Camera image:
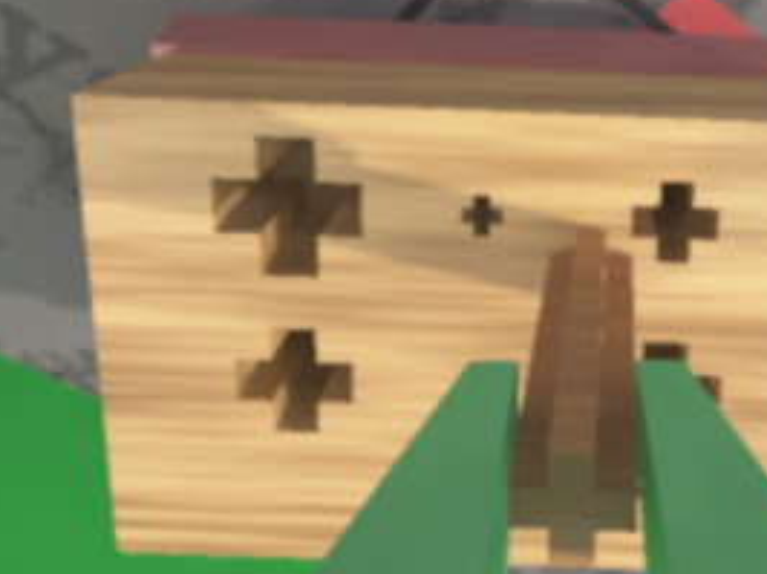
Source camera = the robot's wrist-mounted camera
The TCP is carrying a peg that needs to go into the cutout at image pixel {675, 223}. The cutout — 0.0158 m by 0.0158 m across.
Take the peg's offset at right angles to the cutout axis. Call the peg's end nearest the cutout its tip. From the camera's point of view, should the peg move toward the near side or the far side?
Toward the near side.
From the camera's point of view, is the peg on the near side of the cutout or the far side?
The far side.
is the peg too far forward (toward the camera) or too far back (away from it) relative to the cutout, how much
too far back, 6.2 mm
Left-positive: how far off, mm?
16.2 mm
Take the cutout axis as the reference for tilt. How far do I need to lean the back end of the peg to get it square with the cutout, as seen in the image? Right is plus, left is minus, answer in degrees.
3°
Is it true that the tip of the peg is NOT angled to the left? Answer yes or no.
yes
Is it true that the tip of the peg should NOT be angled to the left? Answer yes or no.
no
